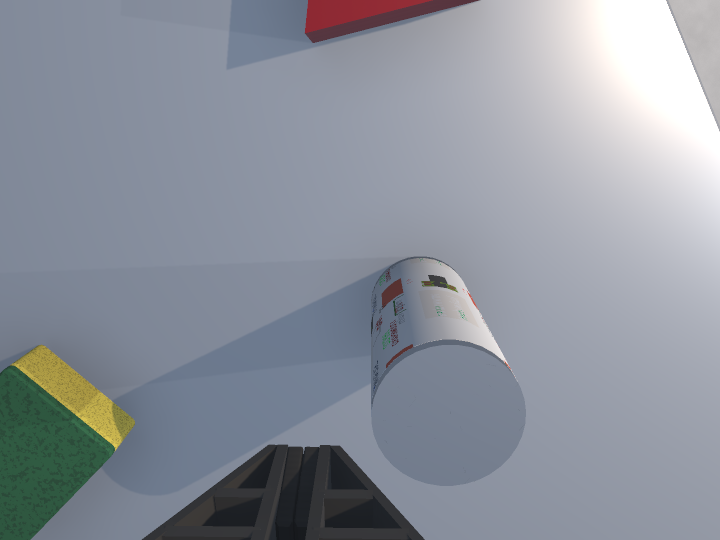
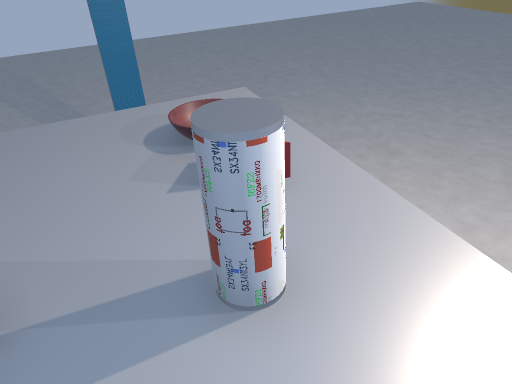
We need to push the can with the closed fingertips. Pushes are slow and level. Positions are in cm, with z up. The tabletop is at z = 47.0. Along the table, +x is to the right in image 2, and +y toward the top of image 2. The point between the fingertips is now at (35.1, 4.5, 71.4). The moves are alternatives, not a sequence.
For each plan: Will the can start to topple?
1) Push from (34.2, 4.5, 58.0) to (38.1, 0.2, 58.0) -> Yes.
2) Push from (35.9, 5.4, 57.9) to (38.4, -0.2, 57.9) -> Yes.
